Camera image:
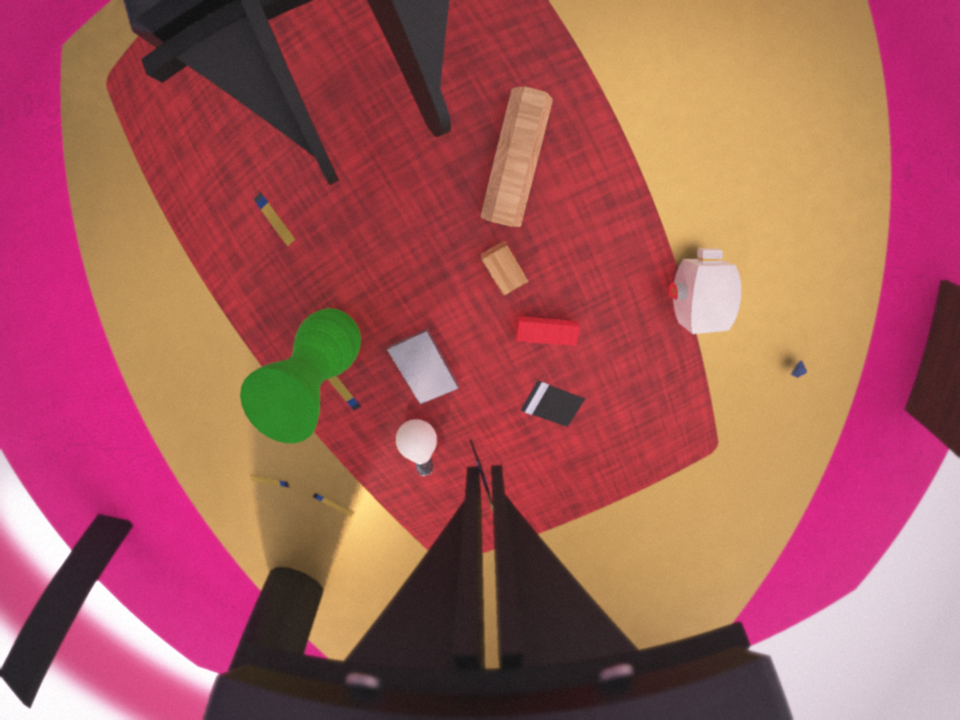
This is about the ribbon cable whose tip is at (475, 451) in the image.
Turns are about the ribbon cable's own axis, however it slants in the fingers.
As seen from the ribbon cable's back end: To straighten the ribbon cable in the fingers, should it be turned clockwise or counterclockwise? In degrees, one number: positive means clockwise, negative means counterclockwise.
-15
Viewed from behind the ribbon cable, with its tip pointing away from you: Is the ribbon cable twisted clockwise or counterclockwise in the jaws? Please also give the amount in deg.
Clockwise, 15°
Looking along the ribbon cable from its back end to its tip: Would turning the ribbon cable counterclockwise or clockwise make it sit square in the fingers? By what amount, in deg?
Counterclockwise, 15°
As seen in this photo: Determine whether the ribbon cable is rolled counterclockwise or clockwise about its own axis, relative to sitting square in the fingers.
Counterclockwise
